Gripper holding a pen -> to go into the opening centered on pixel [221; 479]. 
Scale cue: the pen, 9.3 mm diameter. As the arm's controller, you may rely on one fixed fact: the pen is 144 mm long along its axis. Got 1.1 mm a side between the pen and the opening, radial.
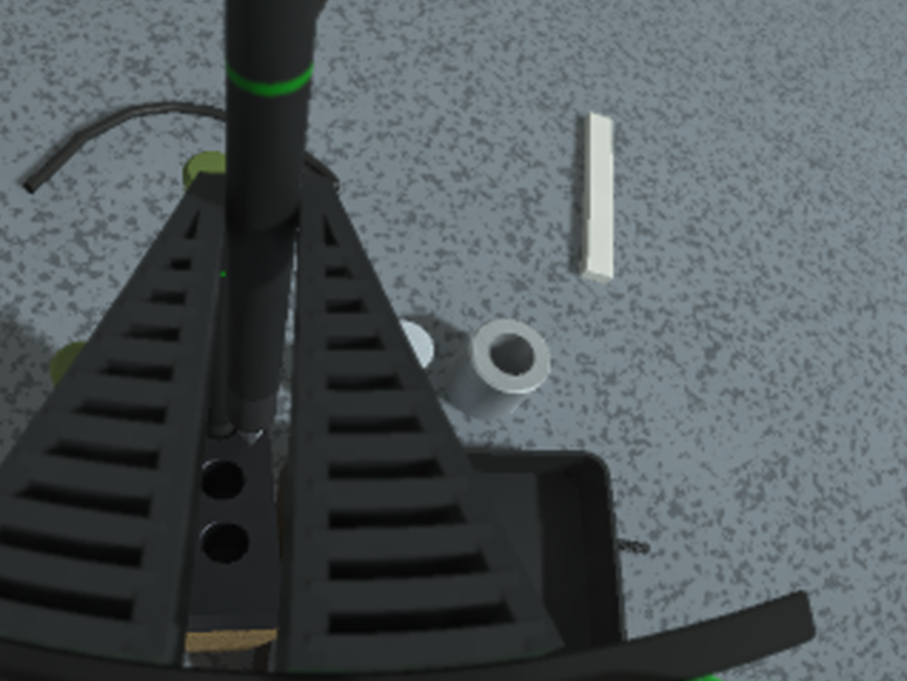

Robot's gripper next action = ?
Shift the pen 6.3 mm left and 4.7 mm away from the camera. Then slide it straight in.
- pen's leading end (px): [249, 445]
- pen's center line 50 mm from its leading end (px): [255, 348]
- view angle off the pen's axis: 20 degrees

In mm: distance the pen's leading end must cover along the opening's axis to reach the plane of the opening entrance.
Hard to tell from this far: roughly 36 to 59 mm. A closer look would settle it.
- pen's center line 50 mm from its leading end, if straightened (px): [254, 348]
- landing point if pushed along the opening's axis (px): [246, 495]
